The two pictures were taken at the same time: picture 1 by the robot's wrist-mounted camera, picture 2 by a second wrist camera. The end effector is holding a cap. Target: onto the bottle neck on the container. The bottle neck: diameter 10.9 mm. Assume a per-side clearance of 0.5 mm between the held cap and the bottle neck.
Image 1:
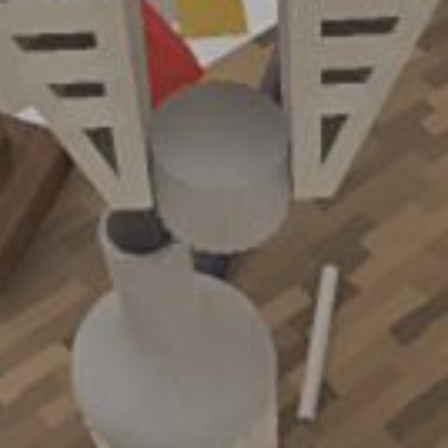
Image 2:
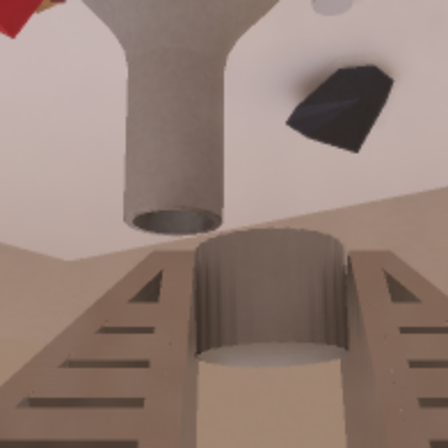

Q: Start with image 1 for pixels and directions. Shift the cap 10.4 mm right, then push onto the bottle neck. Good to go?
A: No. That move goes the wrong way. Move the cap 10.4 mm left. Then push it straight on.
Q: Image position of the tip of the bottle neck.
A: [141, 225]
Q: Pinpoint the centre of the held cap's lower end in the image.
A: [223, 200]
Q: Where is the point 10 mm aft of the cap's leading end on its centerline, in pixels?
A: [219, 141]
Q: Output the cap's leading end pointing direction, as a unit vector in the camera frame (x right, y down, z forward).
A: [-0.04, 0.42, 0.91]
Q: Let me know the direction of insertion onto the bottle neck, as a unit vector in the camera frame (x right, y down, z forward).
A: [-0.02, 0.39, 0.92]
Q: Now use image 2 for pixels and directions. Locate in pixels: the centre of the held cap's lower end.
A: [269, 251]
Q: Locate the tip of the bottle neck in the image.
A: [173, 222]
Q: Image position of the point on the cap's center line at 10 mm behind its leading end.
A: [272, 342]
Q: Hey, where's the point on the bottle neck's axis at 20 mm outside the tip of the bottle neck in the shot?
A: [170, 407]
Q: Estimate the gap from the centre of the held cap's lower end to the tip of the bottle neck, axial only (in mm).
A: 3.3
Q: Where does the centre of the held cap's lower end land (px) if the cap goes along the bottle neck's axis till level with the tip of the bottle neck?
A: [268, 221]
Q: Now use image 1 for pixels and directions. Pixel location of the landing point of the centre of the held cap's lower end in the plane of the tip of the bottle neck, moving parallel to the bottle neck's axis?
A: [224, 217]
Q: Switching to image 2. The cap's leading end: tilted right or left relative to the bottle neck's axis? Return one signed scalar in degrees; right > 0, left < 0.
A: -1
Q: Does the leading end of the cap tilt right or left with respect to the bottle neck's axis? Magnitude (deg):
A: 1° left
